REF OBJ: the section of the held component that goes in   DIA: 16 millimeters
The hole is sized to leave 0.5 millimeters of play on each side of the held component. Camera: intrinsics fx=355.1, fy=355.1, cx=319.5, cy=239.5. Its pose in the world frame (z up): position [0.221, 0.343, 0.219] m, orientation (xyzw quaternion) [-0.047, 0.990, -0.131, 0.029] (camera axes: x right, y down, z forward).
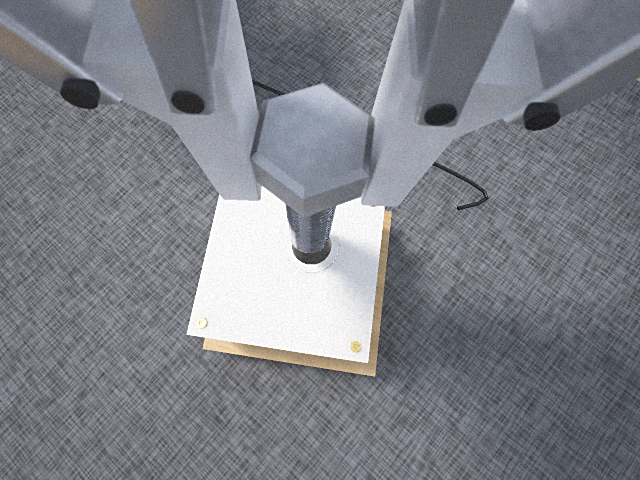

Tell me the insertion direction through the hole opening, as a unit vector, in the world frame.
[0.00, 0.00, -1.00]

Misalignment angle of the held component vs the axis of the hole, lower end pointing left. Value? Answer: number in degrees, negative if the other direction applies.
5

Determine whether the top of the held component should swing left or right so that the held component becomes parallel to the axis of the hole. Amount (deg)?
left, 5°

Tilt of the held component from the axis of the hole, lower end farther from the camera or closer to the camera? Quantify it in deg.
0°

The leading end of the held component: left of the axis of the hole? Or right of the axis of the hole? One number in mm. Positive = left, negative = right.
-0.3

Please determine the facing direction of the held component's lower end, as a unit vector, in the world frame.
[0.08, 0.04, -1.00]

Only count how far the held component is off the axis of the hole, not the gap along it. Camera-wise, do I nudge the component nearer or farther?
nearer

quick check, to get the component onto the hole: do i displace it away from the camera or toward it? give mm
toward the camera, 0.9 mm
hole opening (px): [311, 245]
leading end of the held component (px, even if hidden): [309, 234]
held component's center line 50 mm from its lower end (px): [312, 176]
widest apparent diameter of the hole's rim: 40 px
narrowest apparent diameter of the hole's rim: 38 px
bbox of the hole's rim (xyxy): [291, 226, 331, 264]
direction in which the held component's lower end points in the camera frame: [-0.04, 0.29, 0.96]
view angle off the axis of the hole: 15°

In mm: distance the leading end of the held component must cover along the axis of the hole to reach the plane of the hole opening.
Unclear when looking along the axis: probably 6 to 22 mm. A side view would settle it.
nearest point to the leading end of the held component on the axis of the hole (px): [309, 237]
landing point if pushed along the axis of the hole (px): [311, 242]
